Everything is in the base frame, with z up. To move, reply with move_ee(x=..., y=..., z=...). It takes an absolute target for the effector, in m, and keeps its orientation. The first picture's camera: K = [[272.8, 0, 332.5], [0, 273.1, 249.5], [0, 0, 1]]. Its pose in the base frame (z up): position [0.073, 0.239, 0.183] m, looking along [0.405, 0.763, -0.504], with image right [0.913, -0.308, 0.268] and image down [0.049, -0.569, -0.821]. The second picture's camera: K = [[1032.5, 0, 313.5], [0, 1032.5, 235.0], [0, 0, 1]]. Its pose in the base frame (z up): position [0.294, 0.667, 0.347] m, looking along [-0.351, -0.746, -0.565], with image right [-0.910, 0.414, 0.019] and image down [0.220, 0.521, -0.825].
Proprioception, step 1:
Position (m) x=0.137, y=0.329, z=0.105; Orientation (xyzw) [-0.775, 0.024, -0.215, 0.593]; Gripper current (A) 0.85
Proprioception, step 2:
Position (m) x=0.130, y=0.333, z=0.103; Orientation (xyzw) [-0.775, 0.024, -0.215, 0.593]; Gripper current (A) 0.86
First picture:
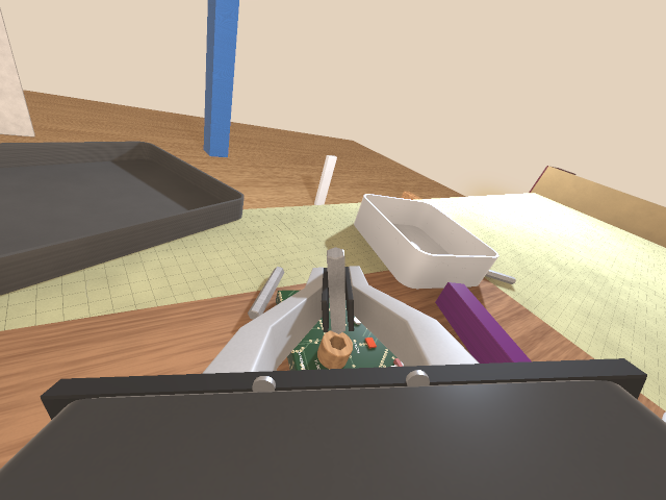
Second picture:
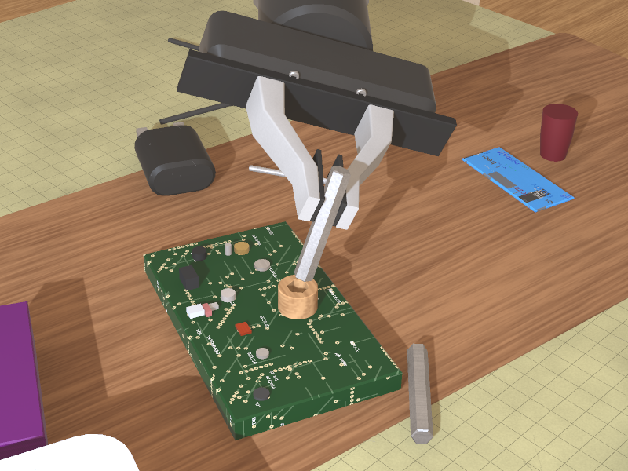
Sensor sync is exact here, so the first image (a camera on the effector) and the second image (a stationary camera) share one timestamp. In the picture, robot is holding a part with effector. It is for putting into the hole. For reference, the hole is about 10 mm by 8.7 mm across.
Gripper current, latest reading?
0.86 A
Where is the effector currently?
x=0.130, y=0.333, z=0.103
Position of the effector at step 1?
x=0.137, y=0.329, z=0.105
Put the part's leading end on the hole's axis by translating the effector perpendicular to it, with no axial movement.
move_ee(x=0.131, y=0.329, z=0.103)
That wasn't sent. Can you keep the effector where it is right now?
move_ee(x=0.130, y=0.333, z=0.103)
